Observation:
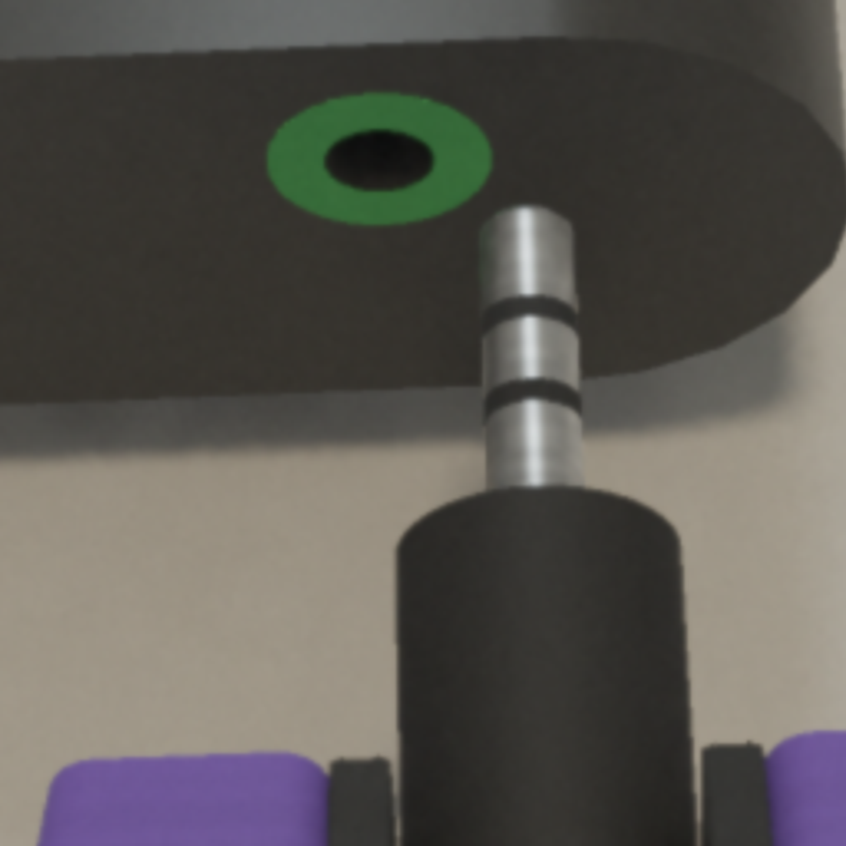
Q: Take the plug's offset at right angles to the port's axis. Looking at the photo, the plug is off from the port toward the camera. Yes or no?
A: Yes

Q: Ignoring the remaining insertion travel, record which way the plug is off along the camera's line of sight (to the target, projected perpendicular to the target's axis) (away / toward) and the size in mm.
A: Toward, 2.1 mm

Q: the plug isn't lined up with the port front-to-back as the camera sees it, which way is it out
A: forward, toward the camera

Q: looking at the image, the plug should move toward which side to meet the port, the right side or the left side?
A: the left side

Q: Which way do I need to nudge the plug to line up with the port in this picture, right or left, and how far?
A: Left, 5.4 mm

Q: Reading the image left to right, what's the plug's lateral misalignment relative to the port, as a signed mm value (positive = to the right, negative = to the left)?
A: +5.4 mm
